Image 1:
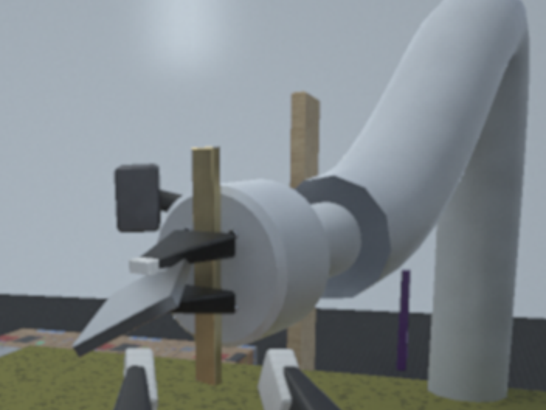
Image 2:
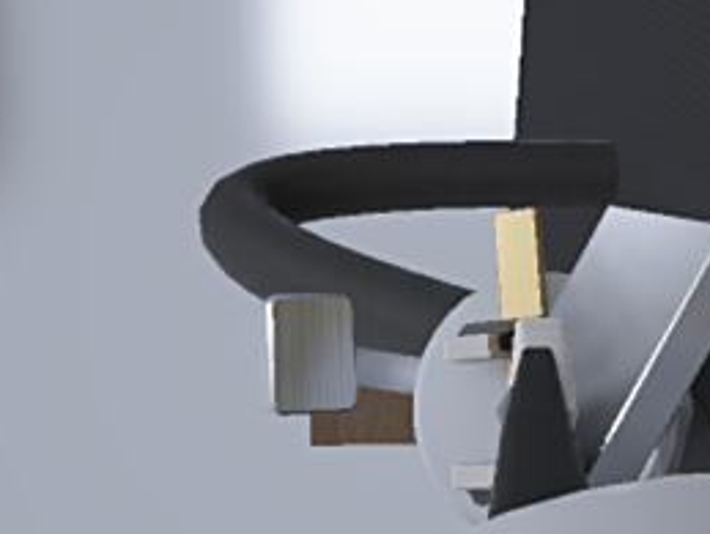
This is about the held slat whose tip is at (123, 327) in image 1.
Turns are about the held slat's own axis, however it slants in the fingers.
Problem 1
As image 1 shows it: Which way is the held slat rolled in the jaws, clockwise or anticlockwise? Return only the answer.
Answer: anticlockwise
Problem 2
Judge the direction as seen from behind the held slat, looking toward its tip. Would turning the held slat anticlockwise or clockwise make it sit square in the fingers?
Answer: anticlockwise
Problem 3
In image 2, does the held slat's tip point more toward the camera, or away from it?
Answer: away
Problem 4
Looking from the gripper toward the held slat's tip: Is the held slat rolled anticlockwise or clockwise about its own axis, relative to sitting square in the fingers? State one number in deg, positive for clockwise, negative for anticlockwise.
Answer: 28
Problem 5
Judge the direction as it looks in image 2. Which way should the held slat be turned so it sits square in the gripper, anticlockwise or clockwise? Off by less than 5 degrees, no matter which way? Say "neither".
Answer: anticlockwise
